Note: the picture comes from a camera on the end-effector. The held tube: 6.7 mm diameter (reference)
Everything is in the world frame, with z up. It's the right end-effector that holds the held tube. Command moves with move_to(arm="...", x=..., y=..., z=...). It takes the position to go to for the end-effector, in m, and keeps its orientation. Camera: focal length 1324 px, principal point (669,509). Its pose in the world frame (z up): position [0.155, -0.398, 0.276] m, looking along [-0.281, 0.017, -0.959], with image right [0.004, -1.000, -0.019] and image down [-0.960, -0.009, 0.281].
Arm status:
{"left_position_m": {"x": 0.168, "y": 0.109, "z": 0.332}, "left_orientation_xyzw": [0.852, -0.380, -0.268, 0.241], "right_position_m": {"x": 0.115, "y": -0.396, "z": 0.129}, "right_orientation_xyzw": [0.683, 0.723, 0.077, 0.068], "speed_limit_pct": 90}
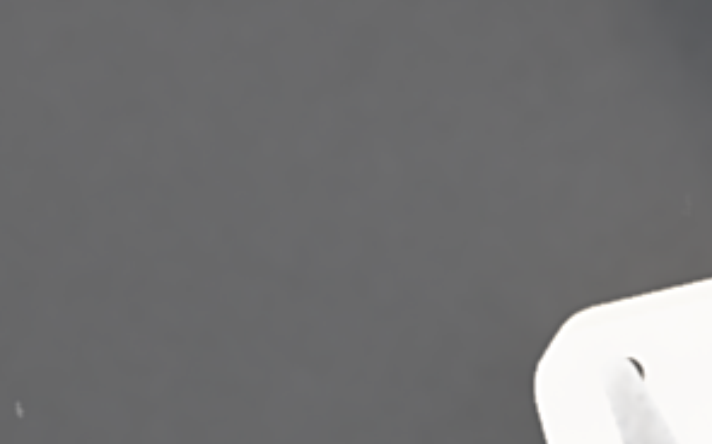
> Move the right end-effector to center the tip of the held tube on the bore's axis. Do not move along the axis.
move_to(arm="right", x=0.115, y=-0.398, z=0.129)
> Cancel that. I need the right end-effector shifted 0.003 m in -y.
move_to(arm="right", x=0.115, y=-0.399, z=0.129)
